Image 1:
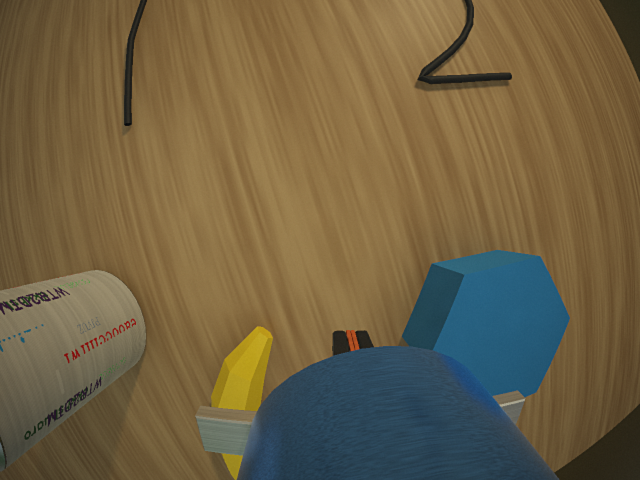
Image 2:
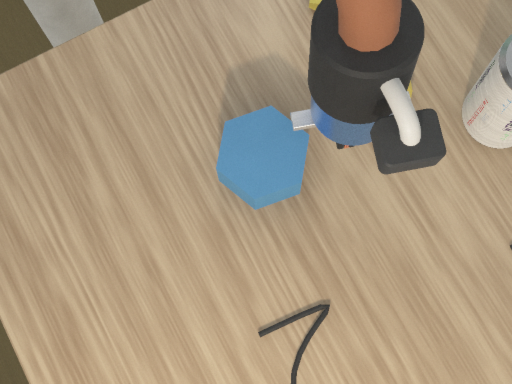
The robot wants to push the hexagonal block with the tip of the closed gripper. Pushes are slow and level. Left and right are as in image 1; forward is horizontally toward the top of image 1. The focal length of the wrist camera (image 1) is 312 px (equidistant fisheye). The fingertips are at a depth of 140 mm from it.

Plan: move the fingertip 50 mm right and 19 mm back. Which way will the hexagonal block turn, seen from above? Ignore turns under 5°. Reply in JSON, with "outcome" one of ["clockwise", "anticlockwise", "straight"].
{"outcome": "anticlockwise"}
